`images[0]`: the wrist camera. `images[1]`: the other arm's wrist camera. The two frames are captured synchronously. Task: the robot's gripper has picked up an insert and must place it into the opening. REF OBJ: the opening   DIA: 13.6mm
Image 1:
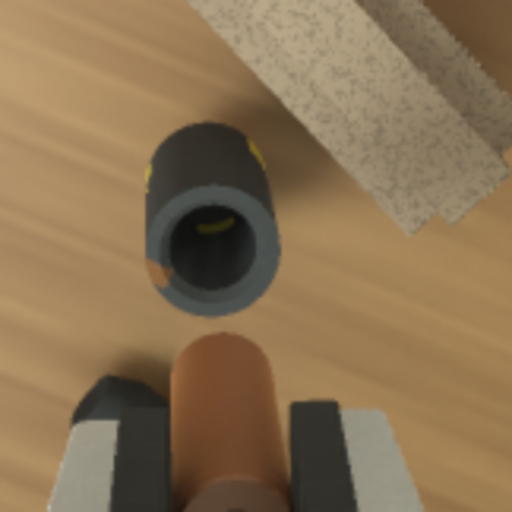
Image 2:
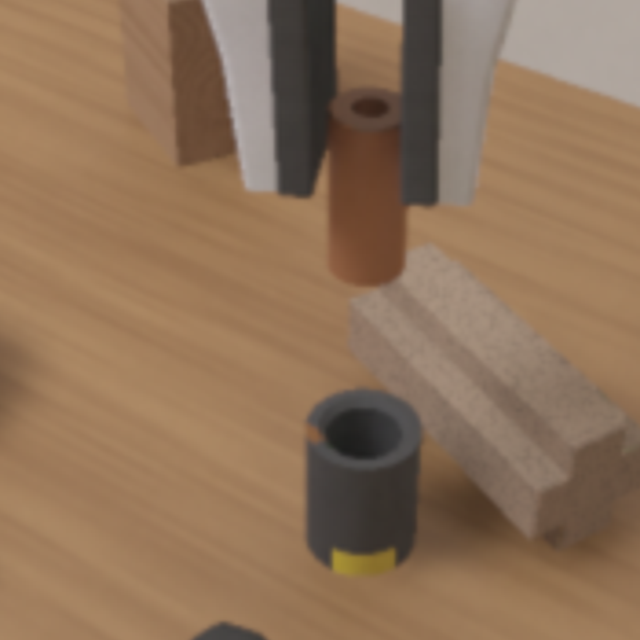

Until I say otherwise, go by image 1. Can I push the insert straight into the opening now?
Yes. It's lined up and straight, so slide it straight in.
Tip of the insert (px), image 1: [221, 381]
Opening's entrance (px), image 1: [212, 251]
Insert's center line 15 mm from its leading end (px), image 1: [228, 454]
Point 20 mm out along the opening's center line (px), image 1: [218, 317]
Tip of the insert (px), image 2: [366, 262]
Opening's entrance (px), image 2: [363, 427]
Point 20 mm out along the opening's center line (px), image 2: [366, 339]
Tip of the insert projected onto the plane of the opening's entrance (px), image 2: [361, 427]
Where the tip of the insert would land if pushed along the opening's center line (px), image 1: [210, 251]
